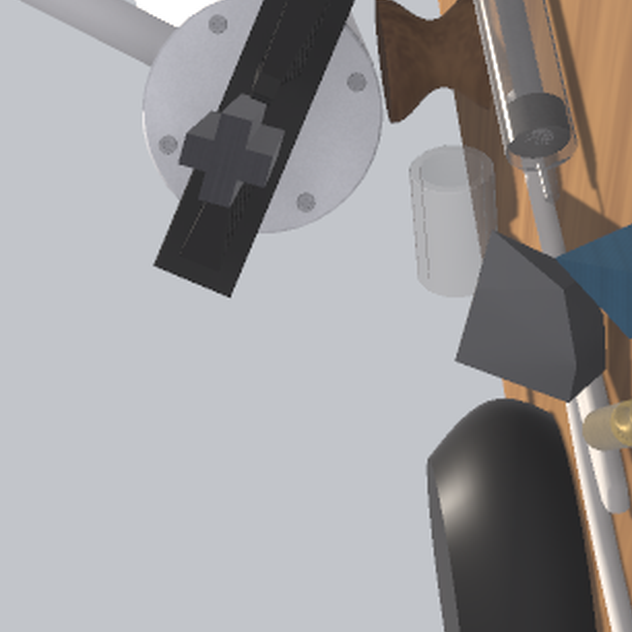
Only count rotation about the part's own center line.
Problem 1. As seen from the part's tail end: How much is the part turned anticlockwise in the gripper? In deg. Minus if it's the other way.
-8
